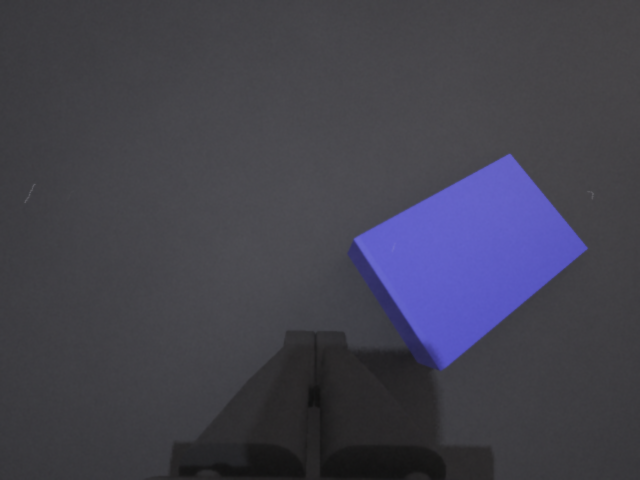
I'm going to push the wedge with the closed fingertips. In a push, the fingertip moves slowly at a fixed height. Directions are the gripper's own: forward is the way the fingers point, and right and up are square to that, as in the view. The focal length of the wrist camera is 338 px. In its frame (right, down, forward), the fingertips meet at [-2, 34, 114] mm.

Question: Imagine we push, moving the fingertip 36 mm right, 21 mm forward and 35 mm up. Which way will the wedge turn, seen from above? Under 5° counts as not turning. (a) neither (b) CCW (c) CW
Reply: c

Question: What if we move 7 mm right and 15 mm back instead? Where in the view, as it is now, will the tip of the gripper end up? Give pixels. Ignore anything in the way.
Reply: [339, 370]

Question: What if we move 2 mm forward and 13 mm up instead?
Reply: [315, 301]
